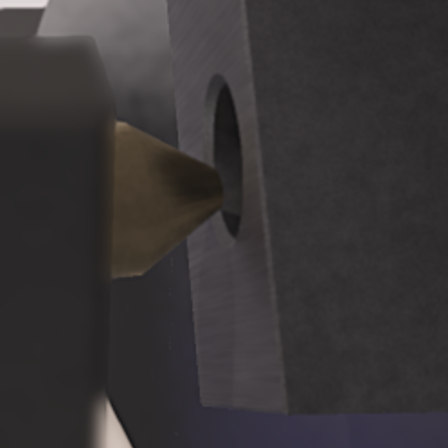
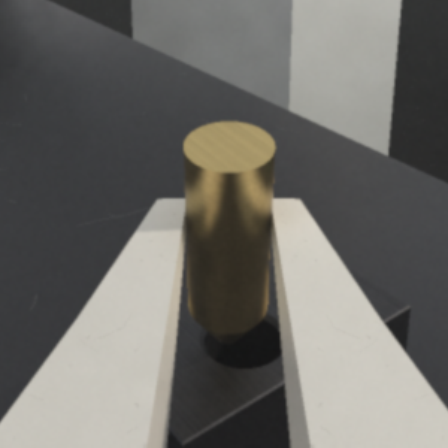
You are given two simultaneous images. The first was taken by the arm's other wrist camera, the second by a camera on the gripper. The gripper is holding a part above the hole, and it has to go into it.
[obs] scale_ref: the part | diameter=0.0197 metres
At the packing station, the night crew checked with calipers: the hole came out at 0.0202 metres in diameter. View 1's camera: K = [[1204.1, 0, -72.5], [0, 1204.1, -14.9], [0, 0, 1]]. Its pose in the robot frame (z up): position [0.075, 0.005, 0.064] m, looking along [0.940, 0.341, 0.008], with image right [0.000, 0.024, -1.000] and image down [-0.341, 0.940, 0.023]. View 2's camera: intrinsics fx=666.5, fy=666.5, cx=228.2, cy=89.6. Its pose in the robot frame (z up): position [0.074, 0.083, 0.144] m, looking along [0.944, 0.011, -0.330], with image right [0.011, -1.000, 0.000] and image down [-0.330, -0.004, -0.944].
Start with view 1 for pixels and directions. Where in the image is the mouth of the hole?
(221, 160)

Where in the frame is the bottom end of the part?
(215, 188)

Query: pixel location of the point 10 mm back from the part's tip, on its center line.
(141, 196)

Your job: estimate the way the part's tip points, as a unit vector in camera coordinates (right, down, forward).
[0.99, -0.07, 0.15]

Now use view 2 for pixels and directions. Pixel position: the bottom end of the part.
(227, 335)

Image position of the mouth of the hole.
(243, 337)

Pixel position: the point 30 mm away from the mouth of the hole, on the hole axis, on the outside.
(244, 235)

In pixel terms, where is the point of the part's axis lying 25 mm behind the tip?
(228, 262)

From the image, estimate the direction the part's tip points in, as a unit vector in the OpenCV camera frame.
[-0.01, 0.88, 0.48]

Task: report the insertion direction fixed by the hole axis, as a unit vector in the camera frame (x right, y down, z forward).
[0.00, 0.94, 0.33]

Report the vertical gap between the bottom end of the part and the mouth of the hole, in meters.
0.0006

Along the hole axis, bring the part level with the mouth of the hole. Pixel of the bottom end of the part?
(227, 337)

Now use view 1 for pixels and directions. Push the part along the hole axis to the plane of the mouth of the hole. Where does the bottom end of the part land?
(219, 188)

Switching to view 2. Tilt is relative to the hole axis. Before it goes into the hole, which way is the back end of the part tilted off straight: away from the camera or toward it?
The back end is tilted 10° toward the camera.

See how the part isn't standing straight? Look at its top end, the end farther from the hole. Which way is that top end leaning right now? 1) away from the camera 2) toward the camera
2

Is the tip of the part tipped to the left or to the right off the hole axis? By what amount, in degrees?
1° left

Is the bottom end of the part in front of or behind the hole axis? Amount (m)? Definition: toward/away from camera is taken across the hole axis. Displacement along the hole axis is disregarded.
0.0002 m in front
